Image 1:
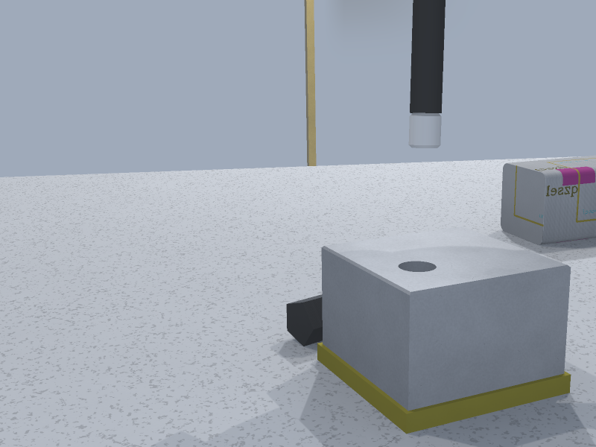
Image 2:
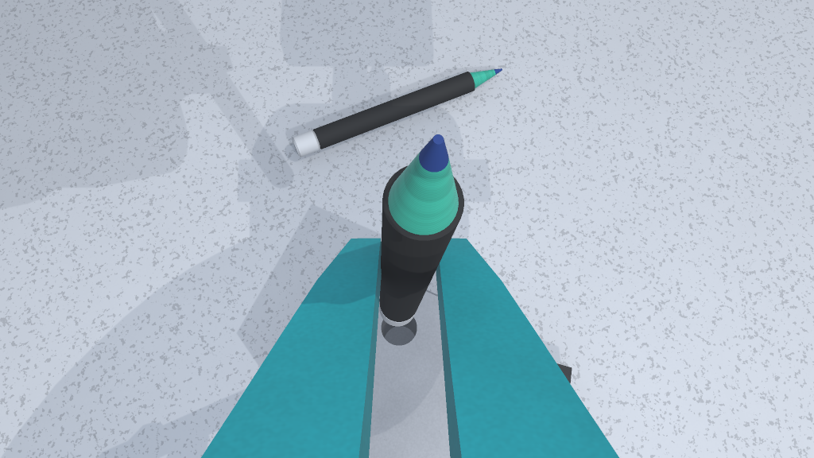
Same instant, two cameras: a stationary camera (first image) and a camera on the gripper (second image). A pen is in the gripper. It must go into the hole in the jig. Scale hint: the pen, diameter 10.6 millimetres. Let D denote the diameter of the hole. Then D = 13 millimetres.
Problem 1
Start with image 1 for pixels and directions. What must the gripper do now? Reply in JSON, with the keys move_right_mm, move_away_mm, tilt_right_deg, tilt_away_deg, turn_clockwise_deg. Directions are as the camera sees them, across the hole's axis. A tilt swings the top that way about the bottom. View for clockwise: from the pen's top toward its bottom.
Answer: {"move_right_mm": -1.7, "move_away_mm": -2.8, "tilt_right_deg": -1, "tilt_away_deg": -7, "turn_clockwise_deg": 0}

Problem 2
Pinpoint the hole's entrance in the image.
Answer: (417, 266)

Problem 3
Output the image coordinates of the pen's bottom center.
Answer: (424, 147)

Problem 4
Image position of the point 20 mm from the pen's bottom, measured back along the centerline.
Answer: (426, 87)

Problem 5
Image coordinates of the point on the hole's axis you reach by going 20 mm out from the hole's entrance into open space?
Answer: (418, 209)

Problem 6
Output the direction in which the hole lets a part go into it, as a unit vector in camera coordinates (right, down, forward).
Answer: [0.02, 0.97, 0.24]

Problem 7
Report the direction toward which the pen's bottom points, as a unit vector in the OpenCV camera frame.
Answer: [-0.01, 0.99, 0.13]

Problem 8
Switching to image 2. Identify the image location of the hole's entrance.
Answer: (399, 327)

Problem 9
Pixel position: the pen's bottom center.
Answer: (397, 308)

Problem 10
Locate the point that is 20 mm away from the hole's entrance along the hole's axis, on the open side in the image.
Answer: (398, 314)

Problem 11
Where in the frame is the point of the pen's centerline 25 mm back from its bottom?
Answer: (400, 294)

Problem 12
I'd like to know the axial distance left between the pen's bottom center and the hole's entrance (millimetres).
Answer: 40.7

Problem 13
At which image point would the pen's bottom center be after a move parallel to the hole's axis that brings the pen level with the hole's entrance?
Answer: (399, 336)

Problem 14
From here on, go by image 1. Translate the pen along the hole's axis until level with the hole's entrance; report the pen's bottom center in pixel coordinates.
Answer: (422, 264)
